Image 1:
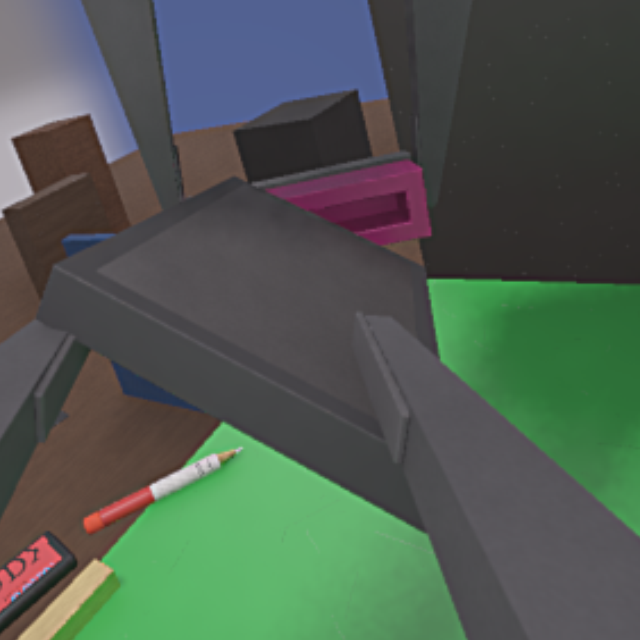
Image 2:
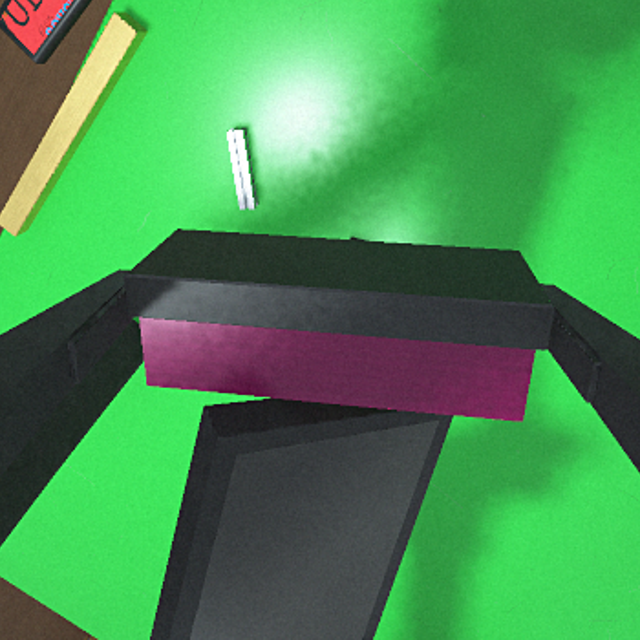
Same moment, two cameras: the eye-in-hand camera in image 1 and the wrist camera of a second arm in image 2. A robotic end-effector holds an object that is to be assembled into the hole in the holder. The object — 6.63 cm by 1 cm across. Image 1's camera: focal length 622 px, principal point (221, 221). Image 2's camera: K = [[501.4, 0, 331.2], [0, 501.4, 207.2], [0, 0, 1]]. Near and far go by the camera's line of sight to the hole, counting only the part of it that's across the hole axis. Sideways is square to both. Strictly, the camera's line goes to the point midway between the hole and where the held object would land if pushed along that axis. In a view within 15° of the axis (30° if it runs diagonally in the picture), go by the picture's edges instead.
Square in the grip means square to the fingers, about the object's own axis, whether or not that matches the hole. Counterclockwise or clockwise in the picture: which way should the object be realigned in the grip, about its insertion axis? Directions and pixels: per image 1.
counterclockwise
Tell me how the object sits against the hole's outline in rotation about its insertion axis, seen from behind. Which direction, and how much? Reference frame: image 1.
Clockwise, 35 degrees
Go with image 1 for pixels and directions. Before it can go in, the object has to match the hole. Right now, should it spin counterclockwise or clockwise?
counterclockwise
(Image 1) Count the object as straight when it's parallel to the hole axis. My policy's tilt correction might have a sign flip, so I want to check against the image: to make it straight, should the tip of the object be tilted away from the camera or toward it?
The tip should be tilted toward the camera.
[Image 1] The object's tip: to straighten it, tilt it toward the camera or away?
Toward, by 9°.
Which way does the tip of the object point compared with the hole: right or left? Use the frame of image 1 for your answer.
Right
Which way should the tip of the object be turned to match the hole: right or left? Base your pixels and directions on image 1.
Left
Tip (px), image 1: (320, 233)
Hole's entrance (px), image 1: (308, 227)
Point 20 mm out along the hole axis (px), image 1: (315, 246)
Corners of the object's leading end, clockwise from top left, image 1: (234, 175), (425, 266), (410, 294), (222, 202)
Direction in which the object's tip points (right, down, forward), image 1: [0.27, -0.19, 0.94]
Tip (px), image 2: (345, 403)
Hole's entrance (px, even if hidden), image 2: (333, 370)
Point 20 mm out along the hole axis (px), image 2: (331, 439)
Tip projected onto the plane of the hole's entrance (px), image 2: (347, 371)
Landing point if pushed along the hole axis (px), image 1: (317, 226)
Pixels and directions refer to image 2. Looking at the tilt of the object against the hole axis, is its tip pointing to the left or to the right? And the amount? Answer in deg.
Right, 13°
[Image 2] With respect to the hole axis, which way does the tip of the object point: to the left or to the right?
Right
